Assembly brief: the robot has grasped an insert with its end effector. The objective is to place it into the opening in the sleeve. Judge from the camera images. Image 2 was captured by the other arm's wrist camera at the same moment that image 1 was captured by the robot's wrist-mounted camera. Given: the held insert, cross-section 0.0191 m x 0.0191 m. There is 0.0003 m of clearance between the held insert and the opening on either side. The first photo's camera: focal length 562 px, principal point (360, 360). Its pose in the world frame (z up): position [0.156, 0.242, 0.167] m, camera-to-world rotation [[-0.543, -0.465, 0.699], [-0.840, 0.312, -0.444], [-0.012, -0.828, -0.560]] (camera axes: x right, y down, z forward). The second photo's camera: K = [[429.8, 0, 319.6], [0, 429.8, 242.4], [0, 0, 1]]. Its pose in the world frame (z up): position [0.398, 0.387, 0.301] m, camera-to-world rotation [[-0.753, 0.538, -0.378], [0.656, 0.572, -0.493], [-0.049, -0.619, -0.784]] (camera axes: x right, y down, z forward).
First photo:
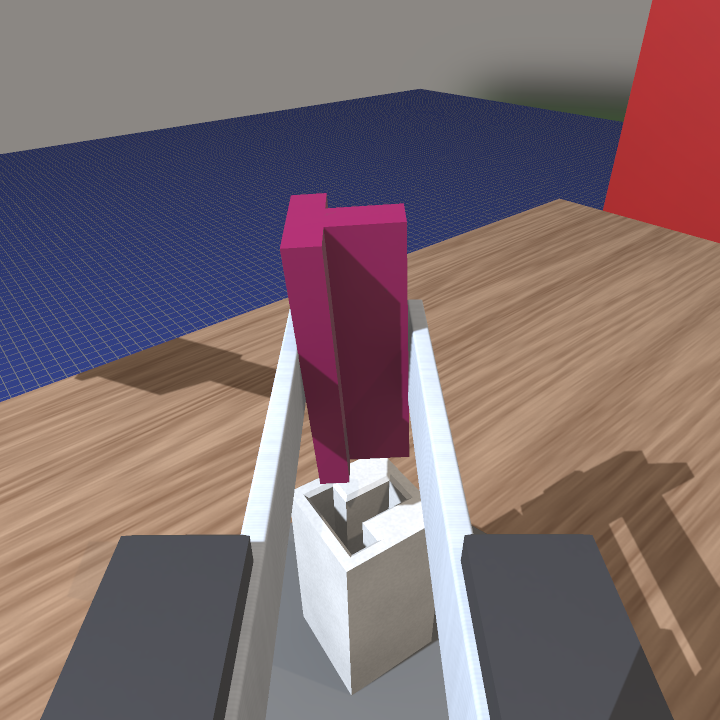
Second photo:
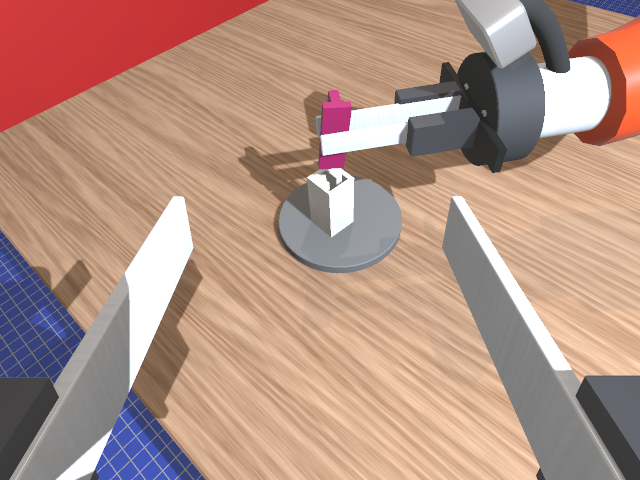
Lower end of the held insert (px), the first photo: (365, 447)
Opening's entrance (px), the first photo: (364, 503)
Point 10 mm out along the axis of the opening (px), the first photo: (364, 474)
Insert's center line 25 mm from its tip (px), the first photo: (357, 360)
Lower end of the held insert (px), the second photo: (329, 160)
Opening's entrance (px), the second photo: (330, 177)
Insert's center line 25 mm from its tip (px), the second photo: (332, 134)
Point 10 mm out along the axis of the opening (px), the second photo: (330, 168)
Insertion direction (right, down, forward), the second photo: [0.05, 0.62, 0.78]
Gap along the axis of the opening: 18.3 mm
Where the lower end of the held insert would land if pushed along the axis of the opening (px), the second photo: (330, 177)
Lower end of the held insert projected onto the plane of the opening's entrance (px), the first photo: (365, 503)

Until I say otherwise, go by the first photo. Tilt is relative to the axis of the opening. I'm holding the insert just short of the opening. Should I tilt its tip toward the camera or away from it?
Toward the camera.

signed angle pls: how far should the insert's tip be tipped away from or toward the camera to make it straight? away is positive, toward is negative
-6°

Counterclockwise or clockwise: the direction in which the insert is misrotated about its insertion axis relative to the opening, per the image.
clockwise

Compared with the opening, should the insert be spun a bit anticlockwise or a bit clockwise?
anticlockwise

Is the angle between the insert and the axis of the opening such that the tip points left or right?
Right

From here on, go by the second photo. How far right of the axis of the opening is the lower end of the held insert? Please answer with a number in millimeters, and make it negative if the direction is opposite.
-0.1

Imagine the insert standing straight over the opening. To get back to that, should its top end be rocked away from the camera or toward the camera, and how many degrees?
Away from the camera, 2 degrees.

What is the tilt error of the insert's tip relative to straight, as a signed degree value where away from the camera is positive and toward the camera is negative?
+2°
